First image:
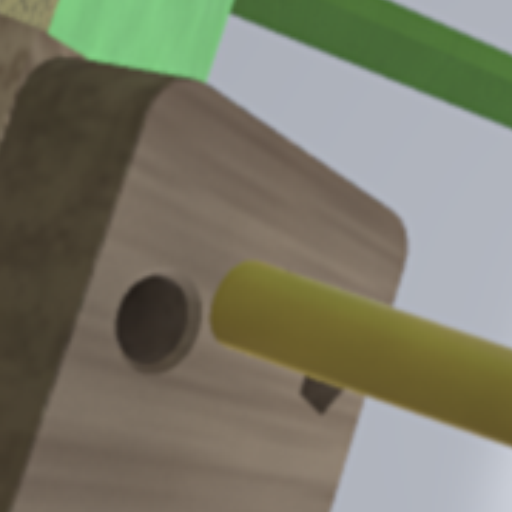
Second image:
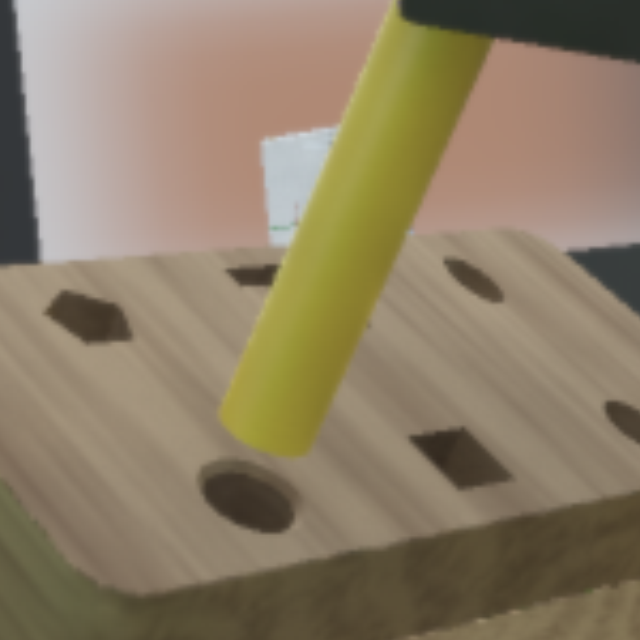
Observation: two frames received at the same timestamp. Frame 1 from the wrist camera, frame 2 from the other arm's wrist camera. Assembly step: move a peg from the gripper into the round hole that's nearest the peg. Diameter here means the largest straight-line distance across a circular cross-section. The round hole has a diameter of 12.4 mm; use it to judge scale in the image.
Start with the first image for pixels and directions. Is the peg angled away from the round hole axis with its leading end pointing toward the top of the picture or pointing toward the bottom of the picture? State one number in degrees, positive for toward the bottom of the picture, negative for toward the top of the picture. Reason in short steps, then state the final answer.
Leading end at (242, 303)
30 mm back along its center line: (447, 375)
If it were straight, that would be at (447, 350)
The difference has a component of 24.2 px toward the bottom of the picture
At about 7.86 px/mm, that's 24.2 / 7.86 = 3.1 mm
Its back end leans asin(3.1 / 30) = 6° that way, so its leading end points toward the top of the picture
Answer: -6

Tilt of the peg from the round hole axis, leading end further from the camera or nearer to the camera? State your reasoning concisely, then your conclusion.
If it were straight, the peg would be seen about 52° from end-on
It's seen about 56° from end-on
Its back end leans 56 - 52 = 4° further from the camera, so its leading end points nearer to the camera
Answer: nearer
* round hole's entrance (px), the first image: (160, 321)
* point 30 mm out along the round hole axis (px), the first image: (356, 367)
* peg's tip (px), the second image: (265, 430)
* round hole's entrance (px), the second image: (251, 495)
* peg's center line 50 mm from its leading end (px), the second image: (429, 53)
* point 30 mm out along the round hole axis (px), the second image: (336, 301)
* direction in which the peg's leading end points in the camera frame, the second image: [-0.35, 0.83, 0.43]
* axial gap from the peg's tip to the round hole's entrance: 12.5 mm
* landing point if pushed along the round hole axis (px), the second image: (231, 508)
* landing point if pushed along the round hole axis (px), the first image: (163, 285)

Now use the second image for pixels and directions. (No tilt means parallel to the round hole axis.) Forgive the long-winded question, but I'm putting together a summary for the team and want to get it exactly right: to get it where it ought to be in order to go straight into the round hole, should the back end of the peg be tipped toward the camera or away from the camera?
Toward

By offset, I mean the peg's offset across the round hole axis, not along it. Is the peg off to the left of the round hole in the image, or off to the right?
It's off to the left.

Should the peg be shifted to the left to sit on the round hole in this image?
No
